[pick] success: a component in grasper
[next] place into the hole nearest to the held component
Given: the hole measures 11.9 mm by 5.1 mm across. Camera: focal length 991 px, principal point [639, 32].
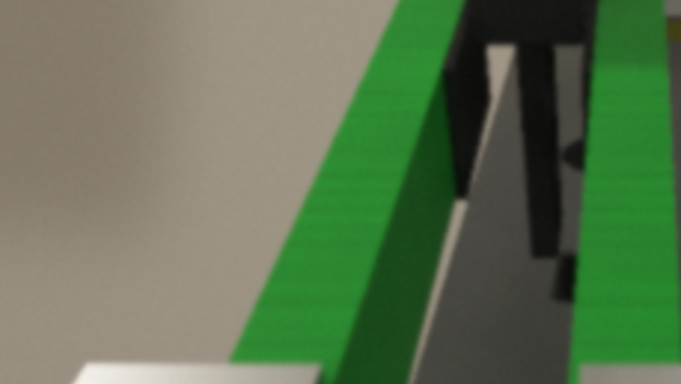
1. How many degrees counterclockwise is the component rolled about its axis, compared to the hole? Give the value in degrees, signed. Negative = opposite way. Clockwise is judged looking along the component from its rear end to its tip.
3
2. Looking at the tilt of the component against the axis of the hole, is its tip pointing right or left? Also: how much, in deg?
1° right
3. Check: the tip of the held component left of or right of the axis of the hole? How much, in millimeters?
4.1 mm left
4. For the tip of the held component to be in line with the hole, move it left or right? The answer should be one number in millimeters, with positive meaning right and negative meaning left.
4.1
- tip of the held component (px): [546, 236]
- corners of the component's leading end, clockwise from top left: [535, 214], [563, 214], [558, 259], [529, 259]
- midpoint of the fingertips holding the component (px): [539, 41]
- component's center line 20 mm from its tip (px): [541, 139]
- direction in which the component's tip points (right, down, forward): [0.00, 0.88, 0.48]
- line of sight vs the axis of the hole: 47°
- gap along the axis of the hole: 9.5 mm
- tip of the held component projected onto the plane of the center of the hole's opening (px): [548, 278]
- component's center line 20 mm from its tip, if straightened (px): [542, 141]
